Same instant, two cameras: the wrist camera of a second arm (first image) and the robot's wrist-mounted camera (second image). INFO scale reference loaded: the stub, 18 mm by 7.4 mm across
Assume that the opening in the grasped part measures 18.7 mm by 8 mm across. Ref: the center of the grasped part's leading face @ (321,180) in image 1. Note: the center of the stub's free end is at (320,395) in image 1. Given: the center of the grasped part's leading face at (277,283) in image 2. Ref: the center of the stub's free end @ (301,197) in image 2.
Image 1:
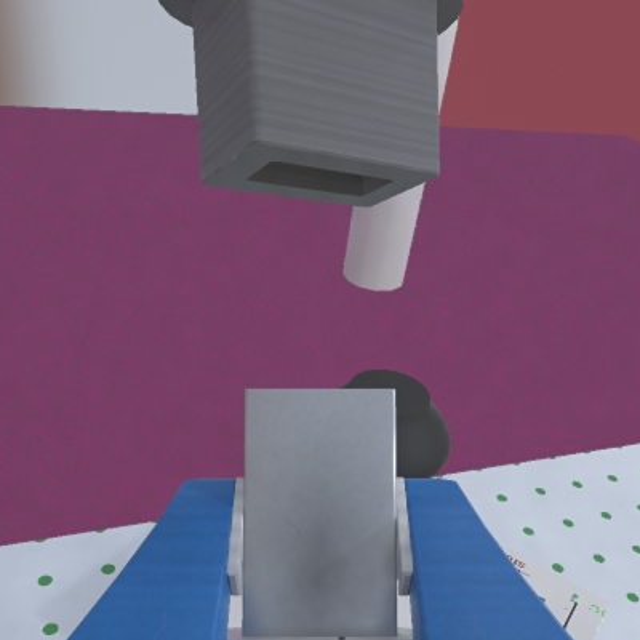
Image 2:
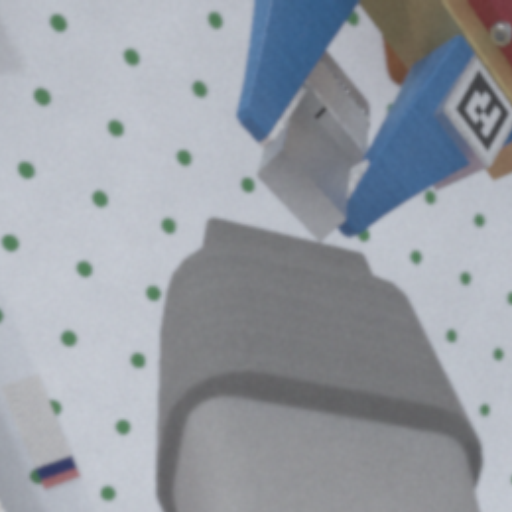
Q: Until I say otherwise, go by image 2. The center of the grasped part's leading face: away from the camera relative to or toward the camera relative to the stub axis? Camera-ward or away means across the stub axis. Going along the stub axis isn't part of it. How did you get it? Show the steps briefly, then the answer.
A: Image 2: leading end at (277,283), stub at (301,197)
Image 1: leading end at (321,180), stub at (320,395)
Let g be the gap along the axis, d the offset away from image 2's camera, and s the offset to the right in image 2
s ≈ -1.7 mm
In image 2 it looks 14.2 mm out along the axis: 0.41 g + 0.91 d + 0.01 s = 14.2
In image 1 it looks 28.5 mm out along the axis: 0.98 g - 0.18 d + 0.13 s = 28.5
Solving: g = 29.7 mm, d = 2.2 mm
Answer: Away
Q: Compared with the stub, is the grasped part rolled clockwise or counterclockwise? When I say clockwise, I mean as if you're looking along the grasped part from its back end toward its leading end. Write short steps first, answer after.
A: Across its leading end, its midline runs from (198,265) to (353,300)
Matched to the stub, that would run from (217,226) to (332,335)
So it's rolled about 31° counterclockwise
Answer: Counterclockwise
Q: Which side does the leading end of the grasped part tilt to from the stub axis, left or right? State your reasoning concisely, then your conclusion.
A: Leading end at (277,283)
50 mm back along its center line: (311,432)
If it were straight, that would be at (244,470)
The difference has a component of 59.2 px right
At about 7.52 px/mm, that's 59.2 / 7.52 = 7.9 mm
Its back end leans asin(7.9 / 50) = 9° that way, so its leading end points left
Answer: Left
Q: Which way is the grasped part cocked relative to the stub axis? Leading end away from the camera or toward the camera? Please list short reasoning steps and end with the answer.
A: Leading end at (277,283)
50 mm back along its center line: (311,432)
If it were straight, that would be at (244,470)
The difference has a component of 43.7 px toward the camera
At about 5.83 px/mm, that's 43.7 / 5.83 = 7.5 mm
Its back end leans asin(7.5 / 50) = 9° that way, so its leading end points away from the camera
Answer: Away
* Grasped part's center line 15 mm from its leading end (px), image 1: (316,60)
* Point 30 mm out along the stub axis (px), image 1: (320,167)
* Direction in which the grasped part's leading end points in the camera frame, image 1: [0.04, 0.99, 0.11]
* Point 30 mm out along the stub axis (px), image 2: (289,273)
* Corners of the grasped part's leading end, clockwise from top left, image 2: (207,214), (367,252), (340,344), (190,313)
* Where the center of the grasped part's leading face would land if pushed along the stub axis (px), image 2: (291,207)
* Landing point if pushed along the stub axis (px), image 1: (320,400)
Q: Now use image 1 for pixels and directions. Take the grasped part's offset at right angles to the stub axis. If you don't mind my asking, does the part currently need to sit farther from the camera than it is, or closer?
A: closer
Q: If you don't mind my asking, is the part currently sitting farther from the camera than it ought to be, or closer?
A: farther
